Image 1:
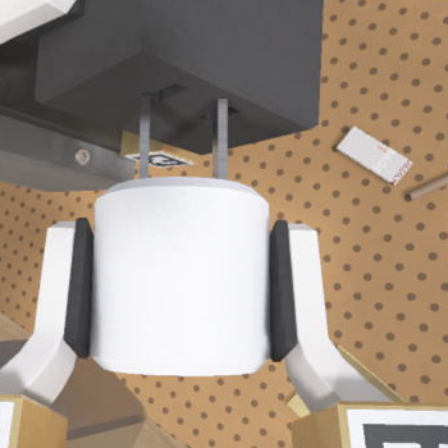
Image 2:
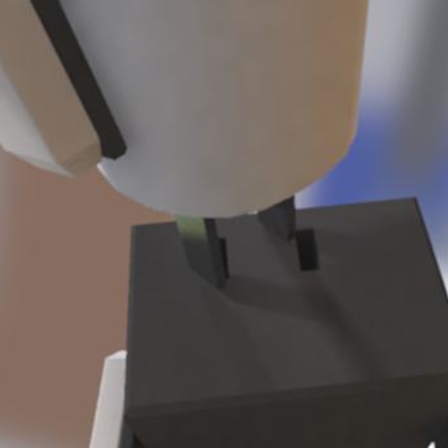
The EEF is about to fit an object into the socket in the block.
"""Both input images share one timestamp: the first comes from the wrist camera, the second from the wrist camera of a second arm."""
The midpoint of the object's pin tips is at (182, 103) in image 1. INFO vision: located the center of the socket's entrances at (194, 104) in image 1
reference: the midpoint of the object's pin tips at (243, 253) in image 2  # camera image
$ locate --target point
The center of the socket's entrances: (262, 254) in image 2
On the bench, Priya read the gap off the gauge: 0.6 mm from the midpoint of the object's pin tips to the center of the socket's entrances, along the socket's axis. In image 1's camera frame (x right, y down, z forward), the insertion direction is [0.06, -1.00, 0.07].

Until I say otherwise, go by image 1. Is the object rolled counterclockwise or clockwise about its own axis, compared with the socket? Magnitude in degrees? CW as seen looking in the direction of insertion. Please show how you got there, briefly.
Across its leading end, its midline runs from (140, 101) to (224, 104)
Matched to the socket, that would run from (150, 89) to (211, 114)
So it's rolled about 38° counterclockwise
So: 38° counterclockwise
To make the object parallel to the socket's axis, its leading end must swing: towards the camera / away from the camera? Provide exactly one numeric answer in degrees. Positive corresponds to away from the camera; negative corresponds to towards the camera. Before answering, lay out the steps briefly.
If it were straight, the object would be seen about 69° from end-on
It's seen about 65° from end-on
Its tail end leans 69 - 65 = 4° towards the camera, so its leading end points away from the camera
So: -4
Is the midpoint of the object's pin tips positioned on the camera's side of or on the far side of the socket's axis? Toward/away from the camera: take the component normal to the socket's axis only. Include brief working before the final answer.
Image 1: leading end at (182, 103), socket at (194, 104)
Image 2: leading end at (243, 253), socket at (262, 254)
Let g be the gap along the axis, d the offset away from image 1's camera, and s the offset to the right in image 1
s ≈ -2.0 mm
In image 1 it looks -0.1 mm out along the axis: 0.93 g + 0.37 d = -0.1
In image 2 it looks 0.3 mm out along the axis: 0.67 g - 0.54 d + 0.51 s = 0.3
Solving: g = 0.6 mm, d = -1.7 mm
So: camera's side
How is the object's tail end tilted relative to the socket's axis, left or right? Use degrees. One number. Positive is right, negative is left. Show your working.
Leading end at (182, 103)
30 mm back along its center line: (180, 279)
If it were straight, that would be at (171, 279)
The difference has a component of 8.8 px right
At about 6.11 px/mm, that's 8.8 / 6.11 = 1.4 mm
Its tail end leans asin(1.4 / 30) = 3° that way, so its leading end points left
So: 3
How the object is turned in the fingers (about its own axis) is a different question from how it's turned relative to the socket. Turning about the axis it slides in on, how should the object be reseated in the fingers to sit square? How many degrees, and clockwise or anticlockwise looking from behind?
5 degrees anticlockwise
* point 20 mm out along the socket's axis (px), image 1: (187, 218)
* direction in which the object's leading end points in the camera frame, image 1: [0.02, -0.99, 0.13]
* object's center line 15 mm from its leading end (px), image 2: (230, 154)
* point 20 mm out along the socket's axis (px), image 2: (250, 121)
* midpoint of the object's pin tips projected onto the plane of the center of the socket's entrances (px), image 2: (243, 256)
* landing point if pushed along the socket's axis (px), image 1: (182, 99)
